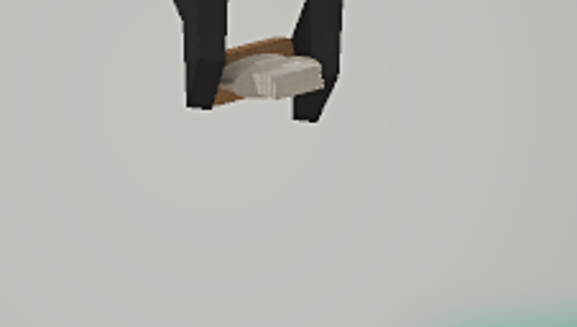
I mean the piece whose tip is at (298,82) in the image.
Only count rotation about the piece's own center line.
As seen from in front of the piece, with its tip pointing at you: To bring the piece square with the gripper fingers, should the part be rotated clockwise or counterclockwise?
Clockwise
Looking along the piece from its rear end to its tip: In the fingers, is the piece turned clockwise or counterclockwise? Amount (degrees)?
Clockwise, 22 degrees
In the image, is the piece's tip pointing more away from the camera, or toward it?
Toward
